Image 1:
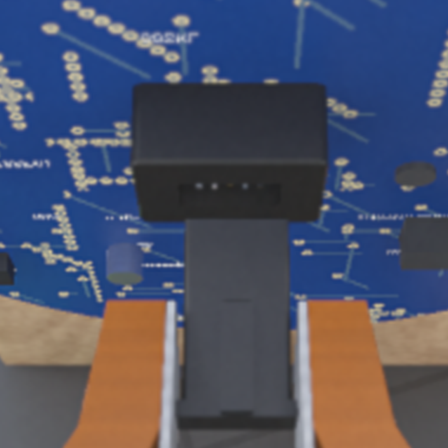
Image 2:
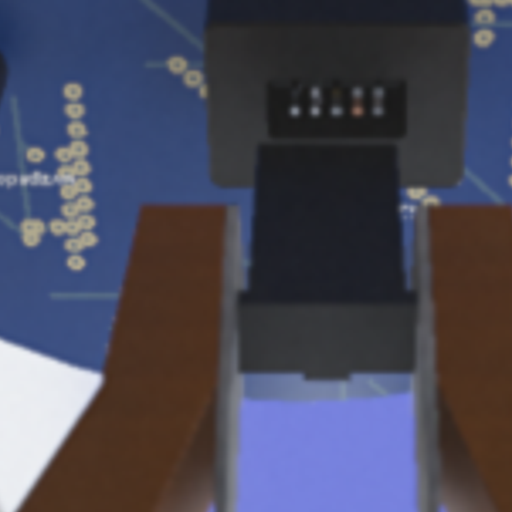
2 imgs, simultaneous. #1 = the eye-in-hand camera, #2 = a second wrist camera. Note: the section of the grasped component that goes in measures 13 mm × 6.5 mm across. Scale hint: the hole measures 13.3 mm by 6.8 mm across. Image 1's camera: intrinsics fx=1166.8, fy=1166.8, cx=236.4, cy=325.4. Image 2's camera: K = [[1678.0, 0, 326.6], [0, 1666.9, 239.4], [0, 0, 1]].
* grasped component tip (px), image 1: (236, 227)
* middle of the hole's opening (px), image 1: (229, 194)
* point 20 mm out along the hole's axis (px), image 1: (229, 339)
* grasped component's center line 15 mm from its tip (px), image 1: (236, 339)
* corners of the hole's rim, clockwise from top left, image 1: (177, 183), (281, 183), (279, 205), (180, 205)
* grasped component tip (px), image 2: (327, 170)
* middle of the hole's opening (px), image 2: (336, 109)
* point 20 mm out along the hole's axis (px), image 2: (337, 228)
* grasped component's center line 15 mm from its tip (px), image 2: (327, 263)
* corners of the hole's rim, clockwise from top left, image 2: (265, 78), (407, 78), (406, 140), (267, 140)
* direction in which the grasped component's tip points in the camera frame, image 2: [0.00, -0.57, 0.82]
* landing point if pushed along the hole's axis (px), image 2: (327, 137)
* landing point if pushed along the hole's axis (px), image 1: (236, 184)
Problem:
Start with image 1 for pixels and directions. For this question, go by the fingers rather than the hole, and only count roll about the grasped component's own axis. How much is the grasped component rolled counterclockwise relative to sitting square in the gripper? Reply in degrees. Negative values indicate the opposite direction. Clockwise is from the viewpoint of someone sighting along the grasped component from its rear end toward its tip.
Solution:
0
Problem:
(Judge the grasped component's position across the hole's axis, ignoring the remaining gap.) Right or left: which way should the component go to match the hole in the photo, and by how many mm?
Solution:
Left, 1 mm
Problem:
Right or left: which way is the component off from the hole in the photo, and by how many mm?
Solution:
Right, 1 mm
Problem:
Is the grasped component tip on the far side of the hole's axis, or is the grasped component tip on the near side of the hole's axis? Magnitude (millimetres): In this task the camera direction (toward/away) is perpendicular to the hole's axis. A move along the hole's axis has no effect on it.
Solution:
near side, 3 mm
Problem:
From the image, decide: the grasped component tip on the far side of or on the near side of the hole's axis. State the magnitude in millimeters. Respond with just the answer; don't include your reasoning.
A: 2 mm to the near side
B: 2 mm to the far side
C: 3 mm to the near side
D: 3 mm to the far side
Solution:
C
